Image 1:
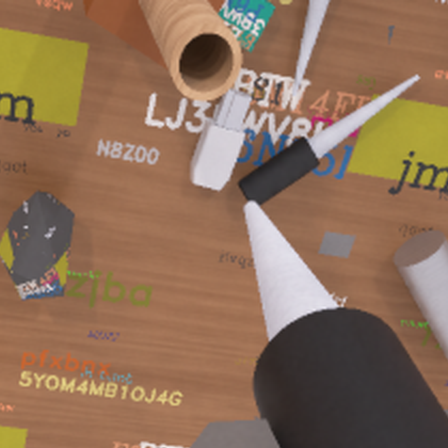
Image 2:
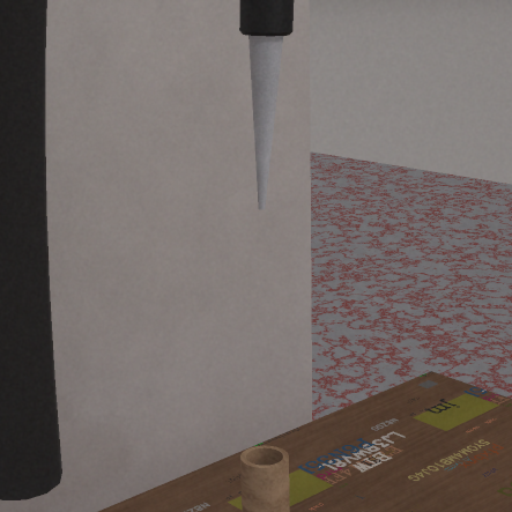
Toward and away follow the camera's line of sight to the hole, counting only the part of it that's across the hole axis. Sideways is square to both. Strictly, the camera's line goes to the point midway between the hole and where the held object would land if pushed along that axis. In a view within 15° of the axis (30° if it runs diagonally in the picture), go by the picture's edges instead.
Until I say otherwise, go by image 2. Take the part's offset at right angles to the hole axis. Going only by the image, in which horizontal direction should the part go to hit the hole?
Leftward
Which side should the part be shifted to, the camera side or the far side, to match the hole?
The camera side, 5.1 mm.
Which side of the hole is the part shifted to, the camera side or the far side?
The far side, 5.1 mm.
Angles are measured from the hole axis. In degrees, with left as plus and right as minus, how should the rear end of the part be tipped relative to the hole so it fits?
+2.6°
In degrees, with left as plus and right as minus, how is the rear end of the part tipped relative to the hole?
-2.6°
